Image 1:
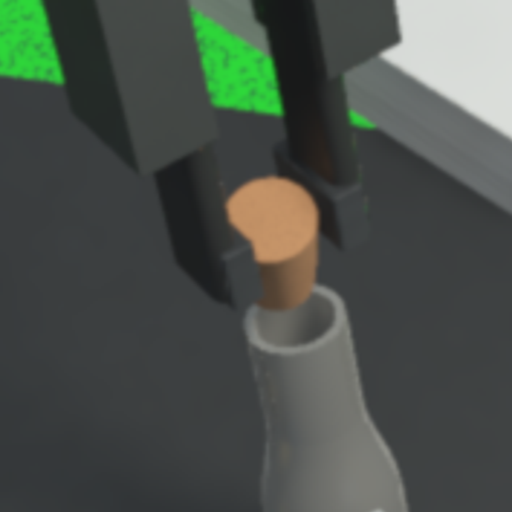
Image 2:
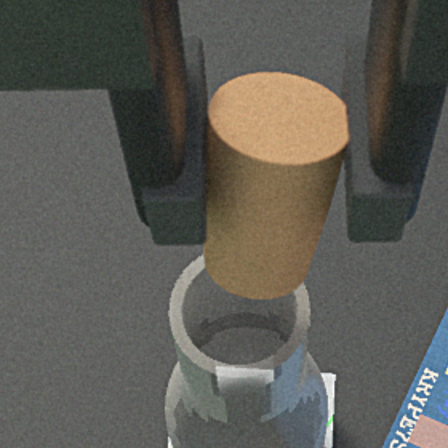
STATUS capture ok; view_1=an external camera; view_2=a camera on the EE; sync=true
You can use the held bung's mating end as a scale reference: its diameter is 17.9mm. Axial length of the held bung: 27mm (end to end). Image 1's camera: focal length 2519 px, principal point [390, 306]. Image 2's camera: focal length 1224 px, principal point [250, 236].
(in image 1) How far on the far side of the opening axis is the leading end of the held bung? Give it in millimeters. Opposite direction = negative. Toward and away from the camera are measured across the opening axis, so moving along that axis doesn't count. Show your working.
Image 1: leading end at [278, 278], opening at [294, 318]
Image 2: leading end at [255, 260], opening at [239, 309]
Let g be the gap along the axis, d the offset away from image 1's camera, and s the offset to the right in image 1
s ≈ -1.6 mm
In image 1 it looks 9.0 mm out along the axis: 0.75 g + 0.67 d = 9.0
In image 2 it looks 7.0 mm out along the axis: 0.35 g - 0.82 d + 0.45 s = 7.0
Solving: g = 14.8 mm, d = -3.1 mm
So: -3.1
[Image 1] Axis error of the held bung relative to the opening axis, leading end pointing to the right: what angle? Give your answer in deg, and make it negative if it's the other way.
-2
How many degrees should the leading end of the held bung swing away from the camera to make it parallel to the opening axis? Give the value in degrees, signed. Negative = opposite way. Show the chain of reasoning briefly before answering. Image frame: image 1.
If it were straight, the held bung would be seen about 49° from end-on
It's seen about 26° from end-on
Its rear end leans 49 - 26 = 23° nearer to the camera, so its leading end points further from the camera
So: -23
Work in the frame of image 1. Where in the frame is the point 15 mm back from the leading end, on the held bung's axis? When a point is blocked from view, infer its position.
[273, 246]
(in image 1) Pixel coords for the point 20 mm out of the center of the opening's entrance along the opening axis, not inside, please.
[280, 249]
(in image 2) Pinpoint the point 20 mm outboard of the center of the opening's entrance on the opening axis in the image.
[235, 261]
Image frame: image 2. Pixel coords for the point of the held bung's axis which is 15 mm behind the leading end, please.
[268, 185]
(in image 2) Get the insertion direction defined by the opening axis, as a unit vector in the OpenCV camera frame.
[0.02, 0.40, 0.92]
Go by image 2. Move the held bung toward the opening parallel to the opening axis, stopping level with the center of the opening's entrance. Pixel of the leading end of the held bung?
[257, 296]
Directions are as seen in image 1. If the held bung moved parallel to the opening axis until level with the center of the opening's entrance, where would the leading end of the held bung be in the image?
[289, 329]
